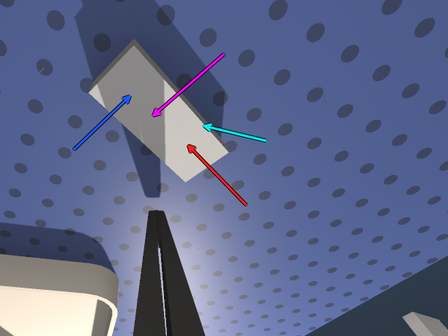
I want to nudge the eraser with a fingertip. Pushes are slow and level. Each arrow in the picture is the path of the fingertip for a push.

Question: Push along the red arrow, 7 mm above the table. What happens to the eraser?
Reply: It slides along with almost no turn.
